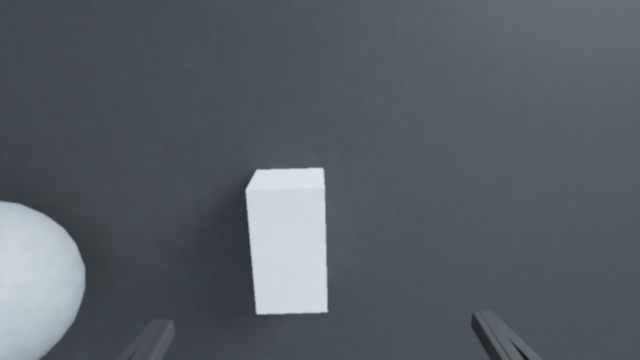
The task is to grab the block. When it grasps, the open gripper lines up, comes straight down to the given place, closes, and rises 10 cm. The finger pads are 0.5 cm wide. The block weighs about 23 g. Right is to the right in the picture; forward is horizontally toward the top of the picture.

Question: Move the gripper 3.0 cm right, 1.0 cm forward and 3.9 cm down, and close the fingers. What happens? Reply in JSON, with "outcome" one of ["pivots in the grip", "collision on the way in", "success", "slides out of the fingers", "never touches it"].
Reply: {"outcome": "collision on the way in"}
